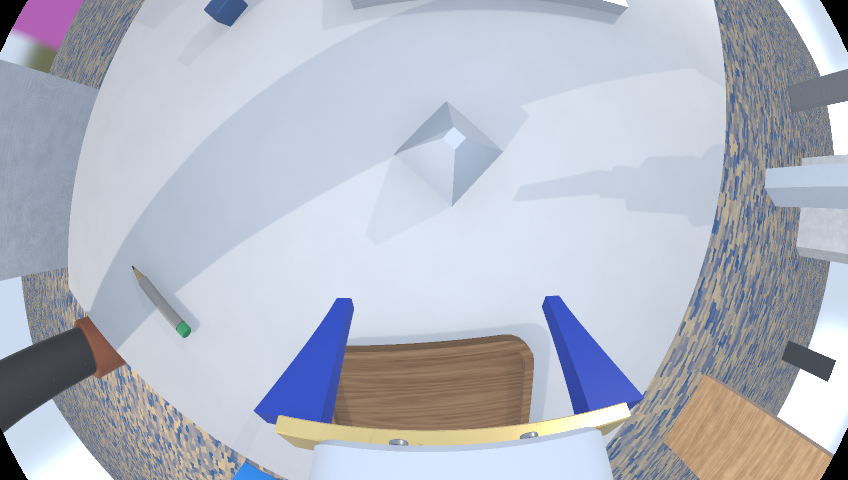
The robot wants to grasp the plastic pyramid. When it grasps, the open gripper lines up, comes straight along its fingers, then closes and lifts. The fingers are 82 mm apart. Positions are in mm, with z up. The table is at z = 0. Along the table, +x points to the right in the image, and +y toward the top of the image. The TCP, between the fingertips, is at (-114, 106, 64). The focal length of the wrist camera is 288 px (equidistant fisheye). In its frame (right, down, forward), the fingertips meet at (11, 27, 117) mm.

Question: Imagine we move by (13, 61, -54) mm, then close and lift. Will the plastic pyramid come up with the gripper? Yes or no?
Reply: No

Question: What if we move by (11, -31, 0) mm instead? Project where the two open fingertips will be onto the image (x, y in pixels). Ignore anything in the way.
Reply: (380, 367) and (556, 360)

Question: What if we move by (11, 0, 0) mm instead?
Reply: (378, 303) and (565, 299)

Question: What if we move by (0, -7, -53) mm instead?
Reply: (375, 288) and (509, 287)

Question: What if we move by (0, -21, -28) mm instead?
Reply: (368, 324) and (520, 322)

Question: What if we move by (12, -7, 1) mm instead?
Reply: (381, 321) and (567, 315)

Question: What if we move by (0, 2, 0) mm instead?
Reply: (352, 298) and (544, 296)

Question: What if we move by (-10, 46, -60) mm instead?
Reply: (359, 200) and (493, 200)

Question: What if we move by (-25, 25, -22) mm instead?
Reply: (313, 239) and (480, 239)
